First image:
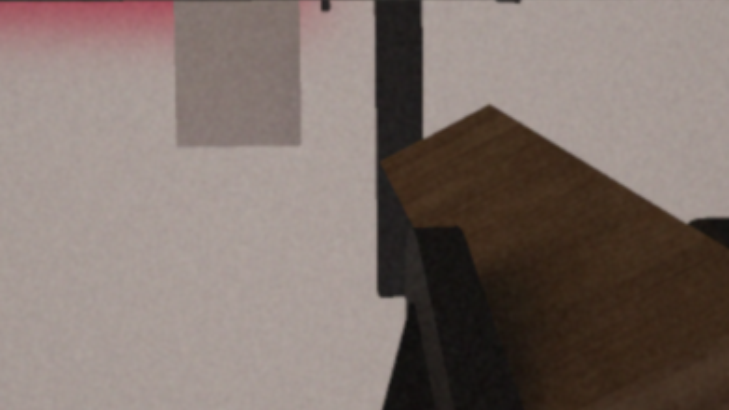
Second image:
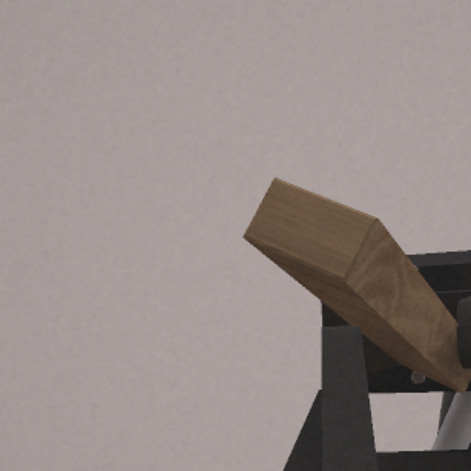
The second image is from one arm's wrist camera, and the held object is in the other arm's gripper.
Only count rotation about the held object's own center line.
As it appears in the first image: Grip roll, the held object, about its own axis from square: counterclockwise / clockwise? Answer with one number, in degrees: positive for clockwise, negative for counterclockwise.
-26
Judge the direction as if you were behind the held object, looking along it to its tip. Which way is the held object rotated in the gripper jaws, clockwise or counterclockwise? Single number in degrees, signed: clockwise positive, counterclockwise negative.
-26
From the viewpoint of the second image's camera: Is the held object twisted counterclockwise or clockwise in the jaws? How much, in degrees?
26° clockwise
